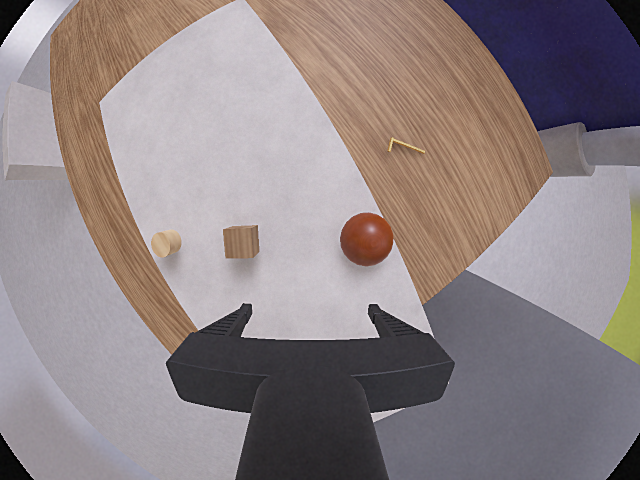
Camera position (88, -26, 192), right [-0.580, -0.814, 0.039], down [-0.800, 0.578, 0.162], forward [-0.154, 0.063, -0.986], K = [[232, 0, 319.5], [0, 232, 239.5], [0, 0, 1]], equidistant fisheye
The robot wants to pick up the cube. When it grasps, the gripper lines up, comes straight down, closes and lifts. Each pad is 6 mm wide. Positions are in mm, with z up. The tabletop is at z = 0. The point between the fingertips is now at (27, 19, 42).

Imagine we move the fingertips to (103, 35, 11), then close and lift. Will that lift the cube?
Yes.

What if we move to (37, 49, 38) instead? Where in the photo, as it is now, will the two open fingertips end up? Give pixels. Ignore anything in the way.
(218, 315) and (326, 319)
